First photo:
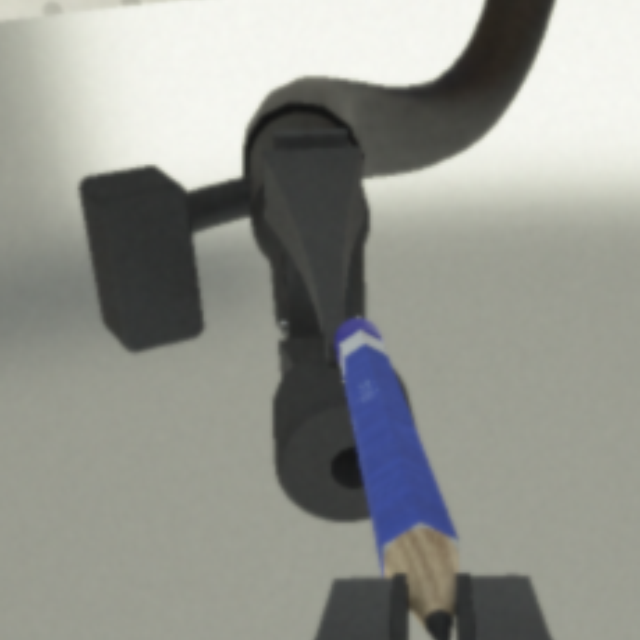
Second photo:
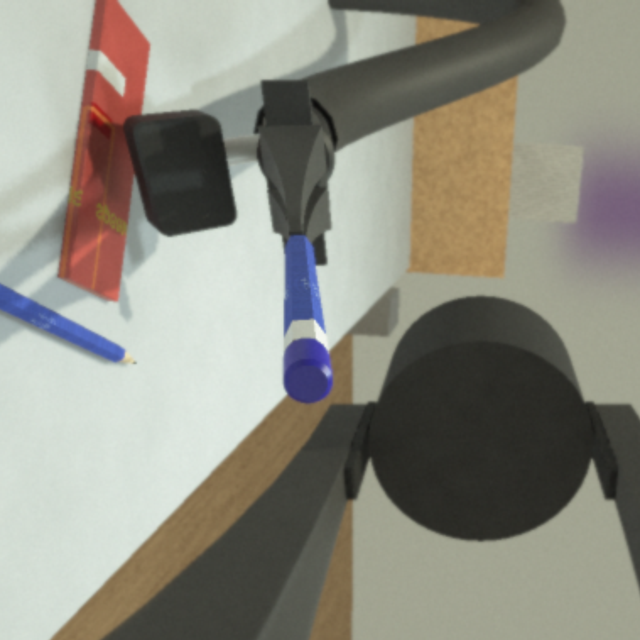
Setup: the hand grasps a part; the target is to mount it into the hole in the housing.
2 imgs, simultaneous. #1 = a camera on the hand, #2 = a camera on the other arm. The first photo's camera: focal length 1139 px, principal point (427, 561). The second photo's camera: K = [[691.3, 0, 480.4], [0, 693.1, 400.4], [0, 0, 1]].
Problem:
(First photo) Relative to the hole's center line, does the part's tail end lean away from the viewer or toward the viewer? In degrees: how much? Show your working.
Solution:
If it were straight, the part would be seen about 26° from end-on
It's seen about 11° from end-on
Its tail end leans 26 - 11 = 15° toward the viewer, so its leading end points away from the viewer
=> toward, 15°
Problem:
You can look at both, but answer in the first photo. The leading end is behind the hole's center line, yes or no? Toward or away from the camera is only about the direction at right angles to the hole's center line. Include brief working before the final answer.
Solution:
The first photo: leading end at (357, 340), hole at (355, 467)
The second photo: leading end at (308, 383), hole at (485, 389)
Let g be the gap along the axis, d the offset away from the first photo's camera, and s the offset to the right in the first photo
s ≈ 5.3 mm
In the first photo it looks -25.6 mm out along the axis: 0.53 g + 0.85 d - 0.02 s = -25.6
In the second photo it looks -34.2 mm across the axis (right is positive): 0.99 d - 0.13 s = -34.2
Solving: g = 6.2 mm, d = -33.8 mm
=> no
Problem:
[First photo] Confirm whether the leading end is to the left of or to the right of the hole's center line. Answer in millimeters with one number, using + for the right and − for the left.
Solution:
5.3
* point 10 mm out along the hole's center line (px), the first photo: (359, 491)
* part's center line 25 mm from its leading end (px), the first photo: (365, 366)
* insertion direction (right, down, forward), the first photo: [-0.13, -0.59, 0.80]
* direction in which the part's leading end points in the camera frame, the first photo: [-0.11, -0.37, 0.92]
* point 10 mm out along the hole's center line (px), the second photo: (484, 369)
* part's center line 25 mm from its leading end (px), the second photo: (305, 340)
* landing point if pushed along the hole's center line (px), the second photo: (300, 395)
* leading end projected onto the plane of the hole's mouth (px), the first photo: (355, 327)
